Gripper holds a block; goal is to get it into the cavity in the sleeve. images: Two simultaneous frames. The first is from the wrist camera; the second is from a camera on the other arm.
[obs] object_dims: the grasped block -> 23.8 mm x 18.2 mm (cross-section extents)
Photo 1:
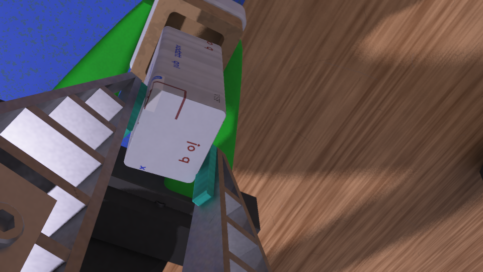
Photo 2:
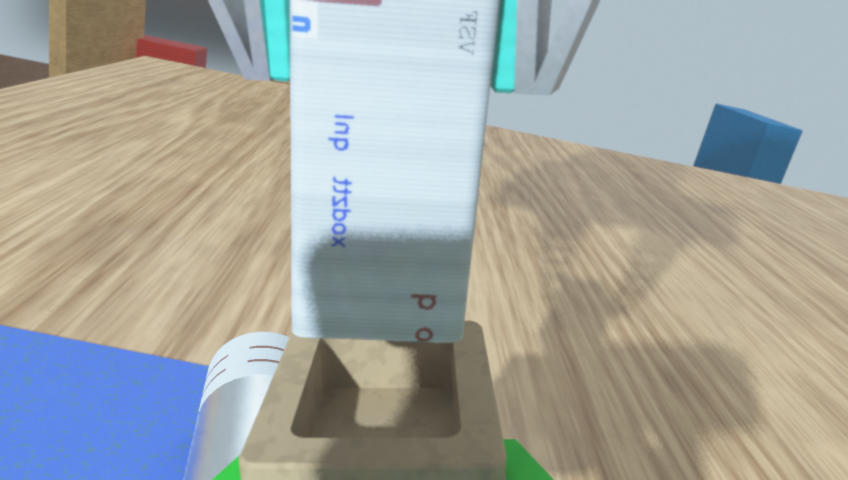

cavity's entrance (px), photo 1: (184, 56)

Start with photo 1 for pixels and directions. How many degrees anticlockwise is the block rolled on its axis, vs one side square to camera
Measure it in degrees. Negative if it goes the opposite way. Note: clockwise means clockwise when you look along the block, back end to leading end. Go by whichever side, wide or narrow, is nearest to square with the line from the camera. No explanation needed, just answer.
-14
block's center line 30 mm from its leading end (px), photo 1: (175, 125)

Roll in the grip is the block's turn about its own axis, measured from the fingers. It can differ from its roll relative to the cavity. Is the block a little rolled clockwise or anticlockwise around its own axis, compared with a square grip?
anticlockwise
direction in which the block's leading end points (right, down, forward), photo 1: [-0.07, -0.59, 0.81]
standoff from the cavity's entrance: 12.1 mm
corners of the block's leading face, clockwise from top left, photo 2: (314, 247), (445, 254), (464, 344), (289, 337)

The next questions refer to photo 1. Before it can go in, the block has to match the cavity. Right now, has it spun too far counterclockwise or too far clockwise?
counterclockwise

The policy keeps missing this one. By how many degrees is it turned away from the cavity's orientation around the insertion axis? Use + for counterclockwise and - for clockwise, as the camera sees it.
3°

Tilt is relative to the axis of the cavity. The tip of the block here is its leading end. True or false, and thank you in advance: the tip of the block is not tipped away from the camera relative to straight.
True

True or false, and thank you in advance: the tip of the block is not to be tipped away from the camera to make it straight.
False
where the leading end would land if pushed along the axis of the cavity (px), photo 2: (381, 377)
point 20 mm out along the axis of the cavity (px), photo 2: (377, 228)
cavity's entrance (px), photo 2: (381, 378)
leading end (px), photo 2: (379, 289)
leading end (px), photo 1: (180, 70)
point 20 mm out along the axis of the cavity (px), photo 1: (177, 81)
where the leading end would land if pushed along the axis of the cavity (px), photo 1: (184, 55)

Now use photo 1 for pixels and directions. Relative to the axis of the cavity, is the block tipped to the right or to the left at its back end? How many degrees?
right, 4 deg
